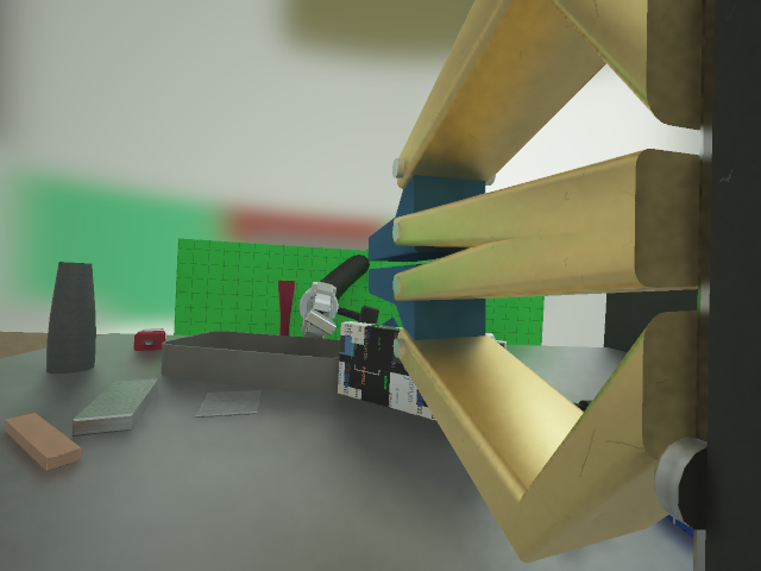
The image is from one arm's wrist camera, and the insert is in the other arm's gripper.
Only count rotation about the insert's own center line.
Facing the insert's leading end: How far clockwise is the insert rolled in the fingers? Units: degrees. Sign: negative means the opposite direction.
19
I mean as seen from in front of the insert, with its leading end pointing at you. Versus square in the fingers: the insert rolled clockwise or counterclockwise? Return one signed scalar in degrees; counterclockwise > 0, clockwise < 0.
-19
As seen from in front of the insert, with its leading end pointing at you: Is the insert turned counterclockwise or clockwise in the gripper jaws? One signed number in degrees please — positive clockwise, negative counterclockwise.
19
